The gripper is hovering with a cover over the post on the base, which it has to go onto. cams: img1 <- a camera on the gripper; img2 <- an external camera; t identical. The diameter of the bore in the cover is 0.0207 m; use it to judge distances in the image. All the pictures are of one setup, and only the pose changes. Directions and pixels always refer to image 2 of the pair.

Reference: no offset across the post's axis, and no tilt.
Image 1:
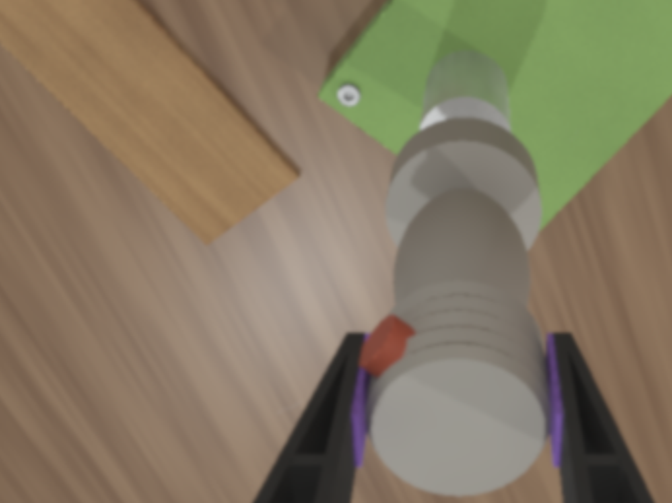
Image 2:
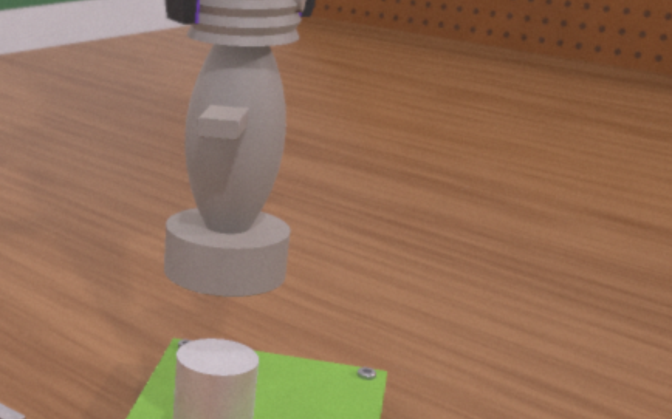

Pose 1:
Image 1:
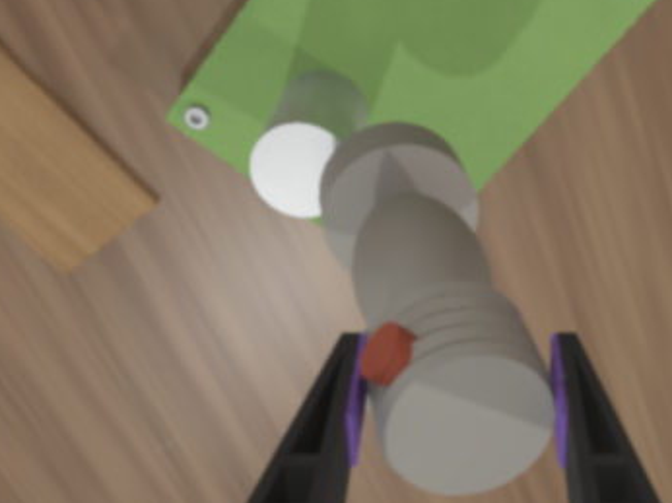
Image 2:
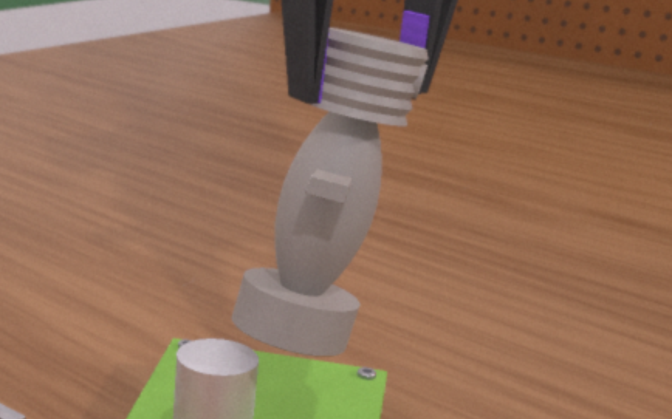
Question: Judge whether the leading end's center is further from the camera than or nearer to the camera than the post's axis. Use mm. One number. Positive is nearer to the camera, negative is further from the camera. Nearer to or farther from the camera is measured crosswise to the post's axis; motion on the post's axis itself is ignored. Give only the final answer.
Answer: -7.5

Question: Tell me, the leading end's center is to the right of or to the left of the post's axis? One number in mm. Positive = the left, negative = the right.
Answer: -15.8

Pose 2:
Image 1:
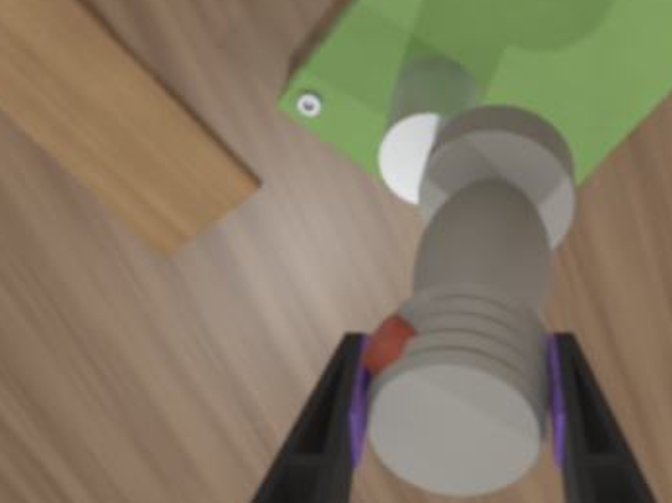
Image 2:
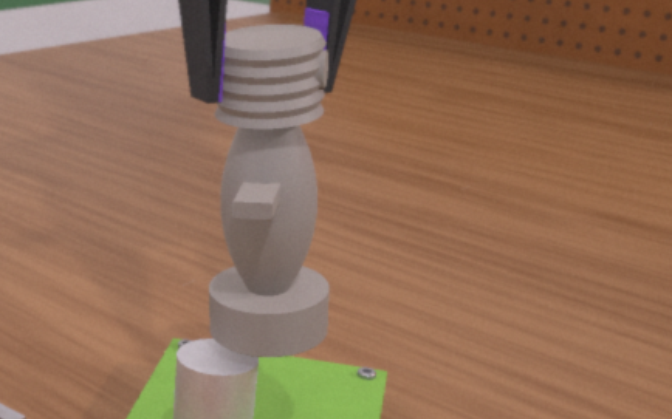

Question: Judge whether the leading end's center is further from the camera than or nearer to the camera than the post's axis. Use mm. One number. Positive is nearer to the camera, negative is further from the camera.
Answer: -6.8

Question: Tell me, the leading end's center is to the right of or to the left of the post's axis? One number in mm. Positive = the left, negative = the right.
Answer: -11.2

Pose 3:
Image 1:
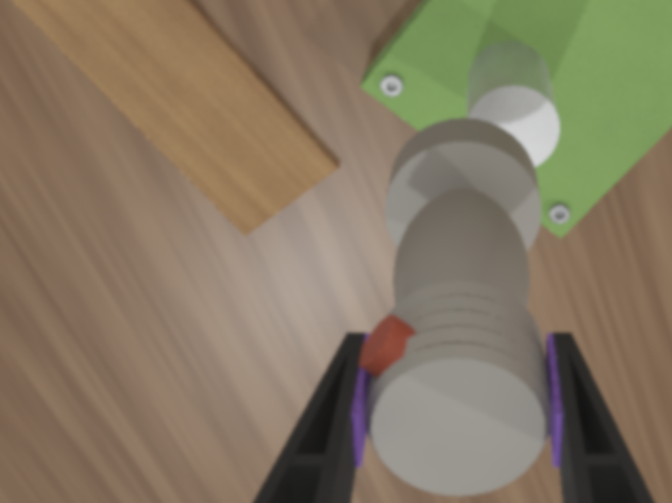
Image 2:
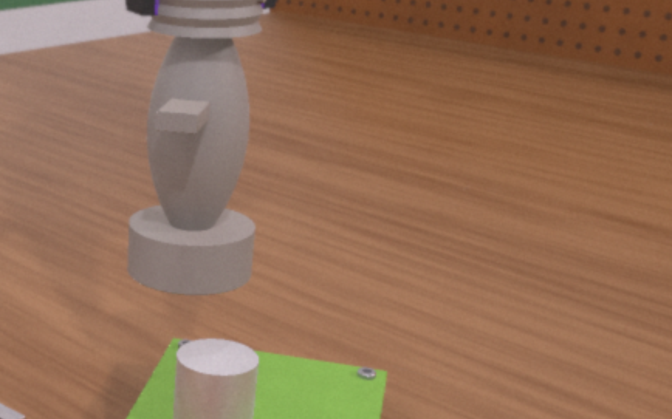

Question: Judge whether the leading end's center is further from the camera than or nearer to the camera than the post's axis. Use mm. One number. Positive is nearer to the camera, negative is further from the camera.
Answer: +6.2

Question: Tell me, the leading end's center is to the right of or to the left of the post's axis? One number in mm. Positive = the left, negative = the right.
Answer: +7.9

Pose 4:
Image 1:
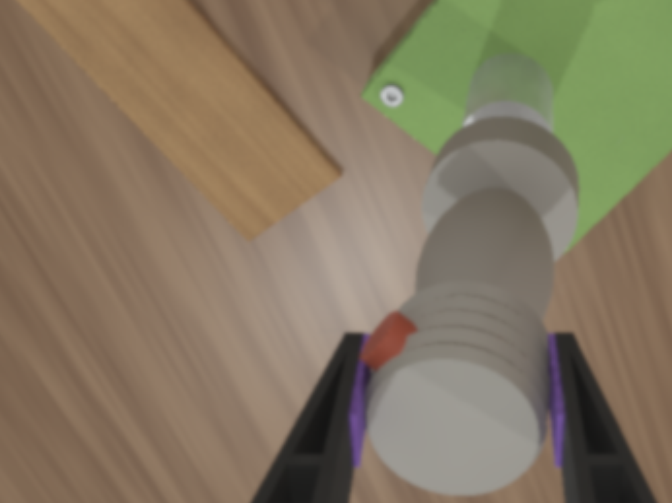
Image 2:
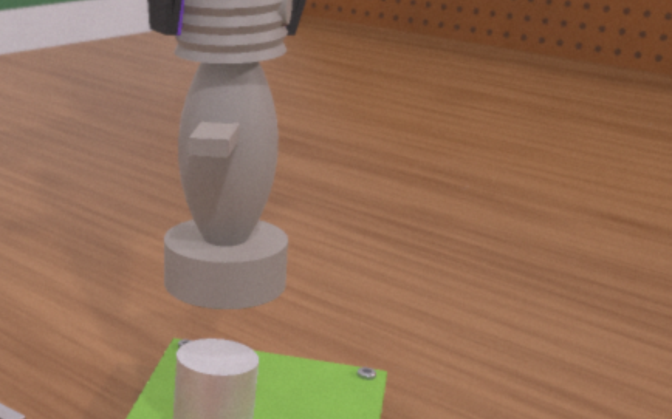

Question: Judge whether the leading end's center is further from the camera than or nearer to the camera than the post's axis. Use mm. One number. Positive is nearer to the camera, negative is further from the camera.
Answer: -0.3

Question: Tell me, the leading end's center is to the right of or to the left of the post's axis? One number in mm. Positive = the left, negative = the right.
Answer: -0.3
